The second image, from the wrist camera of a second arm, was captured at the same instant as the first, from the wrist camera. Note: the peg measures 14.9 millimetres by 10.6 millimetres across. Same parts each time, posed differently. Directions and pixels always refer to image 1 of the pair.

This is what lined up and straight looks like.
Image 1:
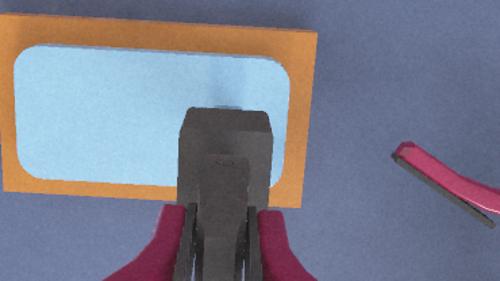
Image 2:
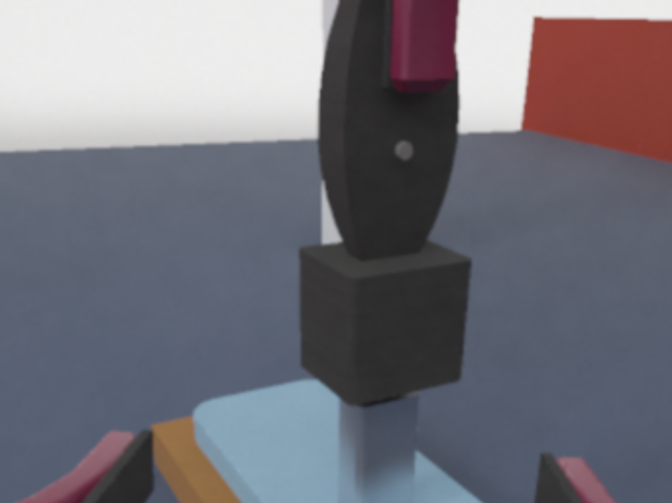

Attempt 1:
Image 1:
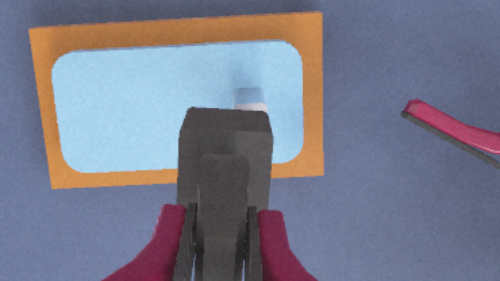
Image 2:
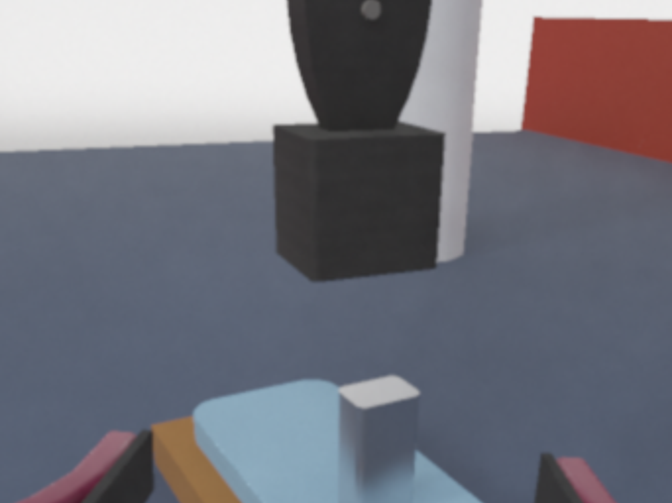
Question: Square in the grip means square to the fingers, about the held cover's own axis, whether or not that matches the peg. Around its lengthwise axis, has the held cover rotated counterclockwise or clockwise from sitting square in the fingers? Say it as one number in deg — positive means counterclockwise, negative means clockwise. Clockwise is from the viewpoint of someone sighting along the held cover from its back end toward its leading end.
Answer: 0
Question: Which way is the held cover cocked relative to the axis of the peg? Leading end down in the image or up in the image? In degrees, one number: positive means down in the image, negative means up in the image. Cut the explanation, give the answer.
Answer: 0
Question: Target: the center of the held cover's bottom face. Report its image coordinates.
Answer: [225, 155]
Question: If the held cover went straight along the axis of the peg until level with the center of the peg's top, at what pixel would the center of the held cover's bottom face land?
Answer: [225, 133]
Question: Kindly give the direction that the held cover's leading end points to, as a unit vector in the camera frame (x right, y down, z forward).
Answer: [0.01, -0.30, 0.95]
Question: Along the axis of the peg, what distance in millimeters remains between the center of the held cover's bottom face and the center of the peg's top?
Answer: 25.9 mm

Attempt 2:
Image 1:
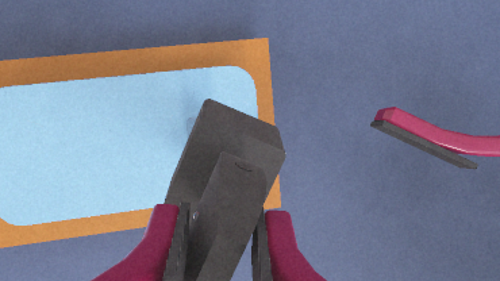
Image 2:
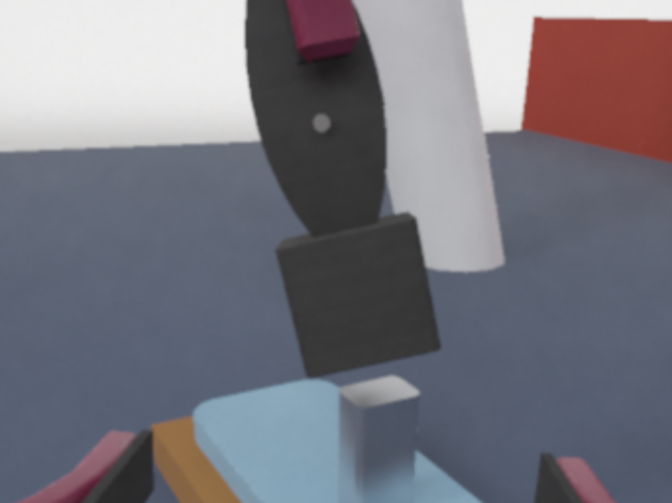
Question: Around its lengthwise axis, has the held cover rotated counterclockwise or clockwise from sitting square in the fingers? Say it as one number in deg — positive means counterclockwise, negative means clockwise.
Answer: -20
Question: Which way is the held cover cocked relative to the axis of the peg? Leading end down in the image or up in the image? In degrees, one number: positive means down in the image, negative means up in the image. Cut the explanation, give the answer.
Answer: -8
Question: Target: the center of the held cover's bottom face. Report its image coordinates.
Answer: [224, 155]
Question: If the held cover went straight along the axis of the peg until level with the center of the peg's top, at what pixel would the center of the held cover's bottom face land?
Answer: [218, 152]
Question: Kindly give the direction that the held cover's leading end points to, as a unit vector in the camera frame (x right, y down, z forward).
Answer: [0.01, -0.30, 0.95]
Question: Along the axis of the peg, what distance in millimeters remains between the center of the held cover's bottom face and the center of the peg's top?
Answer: 8.5 mm

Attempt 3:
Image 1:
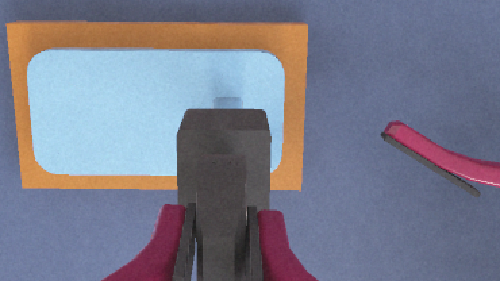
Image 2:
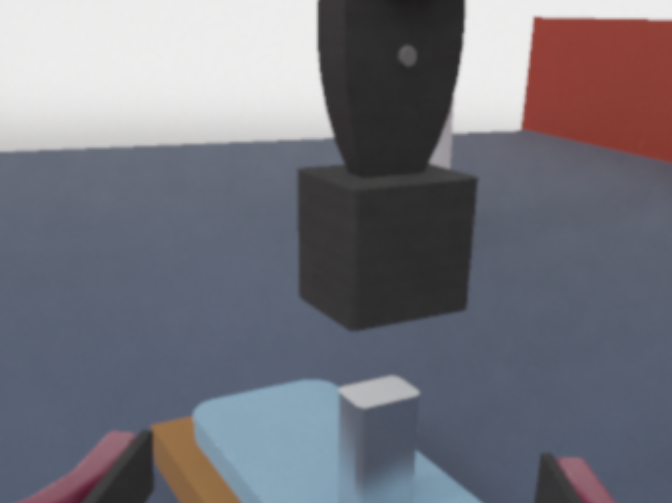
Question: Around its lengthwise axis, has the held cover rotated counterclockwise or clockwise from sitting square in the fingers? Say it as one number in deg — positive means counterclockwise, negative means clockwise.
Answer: 3
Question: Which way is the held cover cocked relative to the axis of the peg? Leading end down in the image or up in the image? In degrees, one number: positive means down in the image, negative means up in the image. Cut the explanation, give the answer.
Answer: 0
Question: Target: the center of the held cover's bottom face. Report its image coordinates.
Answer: [225, 155]
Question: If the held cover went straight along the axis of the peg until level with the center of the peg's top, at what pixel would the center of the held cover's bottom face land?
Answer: [226, 138]
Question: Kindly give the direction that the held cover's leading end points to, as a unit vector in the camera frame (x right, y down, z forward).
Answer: [0.01, -0.30, 0.95]
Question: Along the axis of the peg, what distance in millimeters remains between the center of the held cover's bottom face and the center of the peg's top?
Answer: 19.1 mm

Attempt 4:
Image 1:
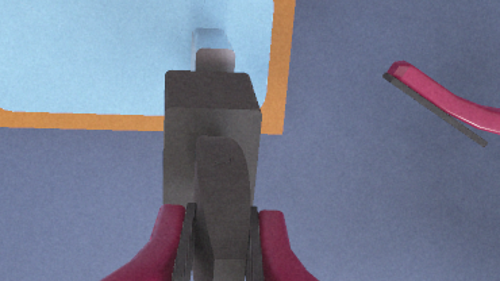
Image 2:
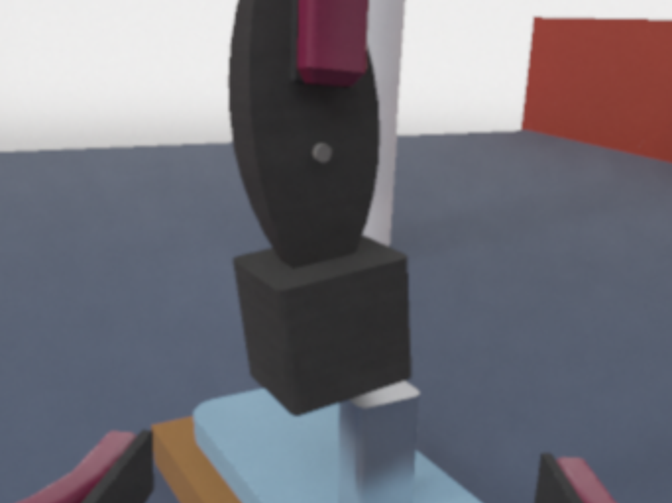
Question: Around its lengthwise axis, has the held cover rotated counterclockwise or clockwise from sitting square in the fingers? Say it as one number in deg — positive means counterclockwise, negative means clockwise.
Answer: -1
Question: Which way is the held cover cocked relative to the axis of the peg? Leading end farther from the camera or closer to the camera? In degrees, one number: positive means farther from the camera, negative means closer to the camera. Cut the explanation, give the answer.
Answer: -6
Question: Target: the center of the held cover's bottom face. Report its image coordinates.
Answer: [205, 117]
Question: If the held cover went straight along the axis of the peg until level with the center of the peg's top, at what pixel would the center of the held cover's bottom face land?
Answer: [204, 112]
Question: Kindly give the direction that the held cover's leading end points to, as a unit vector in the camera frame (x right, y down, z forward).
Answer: [-0.08, -0.49, 0.87]
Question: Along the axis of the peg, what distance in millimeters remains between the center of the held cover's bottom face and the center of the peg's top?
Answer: 4.6 mm

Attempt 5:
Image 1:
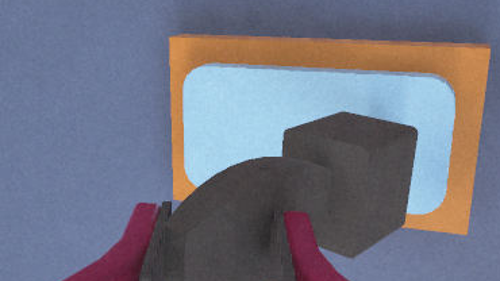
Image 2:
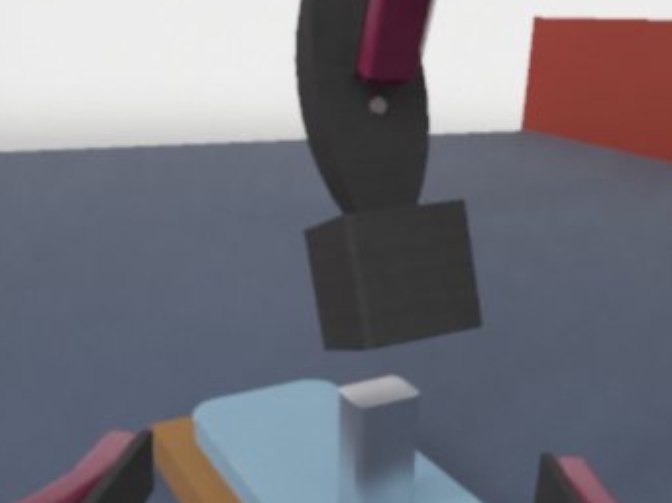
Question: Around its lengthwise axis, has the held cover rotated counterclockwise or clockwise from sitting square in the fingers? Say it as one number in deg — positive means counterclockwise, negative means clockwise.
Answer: 1
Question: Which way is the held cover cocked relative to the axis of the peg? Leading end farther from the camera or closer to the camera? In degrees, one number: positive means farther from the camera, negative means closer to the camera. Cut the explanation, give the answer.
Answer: -7
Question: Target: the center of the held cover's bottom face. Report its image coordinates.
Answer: [371, 168]
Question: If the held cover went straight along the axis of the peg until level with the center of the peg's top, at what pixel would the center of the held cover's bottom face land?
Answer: [376, 157]
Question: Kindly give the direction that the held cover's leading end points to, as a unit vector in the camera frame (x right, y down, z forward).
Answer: [0.64, -0.24, 0.73]
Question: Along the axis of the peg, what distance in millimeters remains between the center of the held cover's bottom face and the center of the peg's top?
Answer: 10.8 mm
